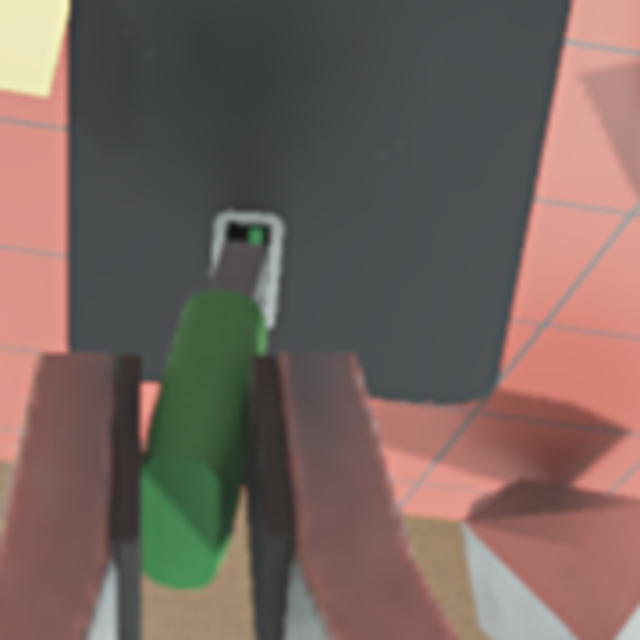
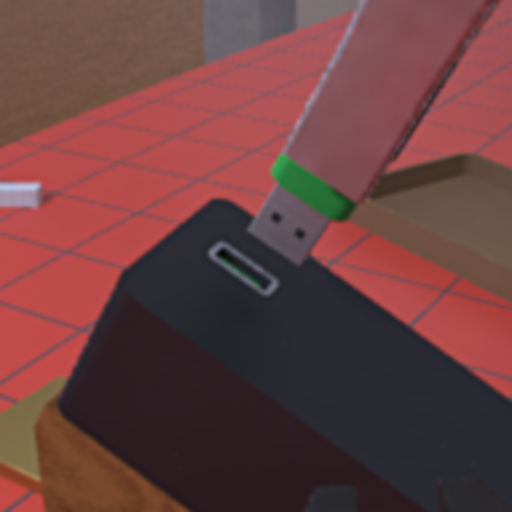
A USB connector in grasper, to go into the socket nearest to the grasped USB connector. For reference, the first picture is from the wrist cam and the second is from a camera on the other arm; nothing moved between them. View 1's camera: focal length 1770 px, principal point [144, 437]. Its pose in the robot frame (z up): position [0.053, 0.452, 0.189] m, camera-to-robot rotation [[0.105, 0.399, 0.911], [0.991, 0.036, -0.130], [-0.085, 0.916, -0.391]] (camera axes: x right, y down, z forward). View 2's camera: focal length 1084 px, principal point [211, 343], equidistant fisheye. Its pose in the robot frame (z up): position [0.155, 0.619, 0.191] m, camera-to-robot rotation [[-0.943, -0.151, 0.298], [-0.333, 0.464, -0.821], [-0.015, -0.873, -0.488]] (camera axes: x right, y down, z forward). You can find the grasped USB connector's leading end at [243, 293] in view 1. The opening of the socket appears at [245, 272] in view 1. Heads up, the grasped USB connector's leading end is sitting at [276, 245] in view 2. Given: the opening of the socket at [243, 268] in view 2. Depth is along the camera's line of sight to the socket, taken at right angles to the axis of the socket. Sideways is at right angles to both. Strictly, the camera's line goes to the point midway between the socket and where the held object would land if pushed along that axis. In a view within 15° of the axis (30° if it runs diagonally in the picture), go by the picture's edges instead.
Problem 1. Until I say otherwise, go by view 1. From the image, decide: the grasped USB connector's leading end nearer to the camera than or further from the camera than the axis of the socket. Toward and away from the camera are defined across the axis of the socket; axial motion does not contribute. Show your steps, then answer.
View 1: tip at [243, 293], socket at [245, 272]
View 2: tip at [276, 245], socket at [243, 268]
Let g be the gap along the axis, d the offset away from view 1's camera, and s the offset to the right in view 1
s ≈ 0.0 mm
In view 1 it looks 2.0 mm out along the axis: 0.55 g + 0.84 d = 2.0
In view 2 it looks 6.9 mm out along the axis: 0.84 g + 0.07 d - 0.54 s = 6.9
Solving: g = 8.5 mm, d = -3.2 mm
Answer: nearer

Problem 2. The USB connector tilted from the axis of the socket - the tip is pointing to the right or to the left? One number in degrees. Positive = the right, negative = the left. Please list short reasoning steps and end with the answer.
Tip at [243, 293]
30 mm back along its center line: [189, 484]
If it were straight, that would be at [231, 489]
The difference has a component of 41.4 px to the left
At about 11.71 px/mm, that's 41.4 / 11.71 = 3.5 mm
Its back end leans asin(3.5 / 30) = 7° that way, so its tip points to the right
Answer: +7
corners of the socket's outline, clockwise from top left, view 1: [225, 220], [273, 223], [264, 323], [218, 319]
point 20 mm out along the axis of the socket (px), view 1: [237, 389]
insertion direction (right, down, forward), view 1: [0.08, -0.62, 0.78]
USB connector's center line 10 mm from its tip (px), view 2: [303, 204]
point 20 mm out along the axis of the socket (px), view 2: [290, 190]
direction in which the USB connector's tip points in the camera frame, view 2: [-0.46, 0.72, 0.51]
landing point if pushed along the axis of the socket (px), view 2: [257, 277]
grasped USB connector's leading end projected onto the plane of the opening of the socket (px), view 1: [246, 246]

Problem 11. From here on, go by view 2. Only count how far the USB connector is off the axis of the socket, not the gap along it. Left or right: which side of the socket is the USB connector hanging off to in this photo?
right

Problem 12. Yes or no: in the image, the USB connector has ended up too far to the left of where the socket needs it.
No

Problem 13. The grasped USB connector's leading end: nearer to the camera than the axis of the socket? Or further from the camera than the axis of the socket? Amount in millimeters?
0.4 mm nearer
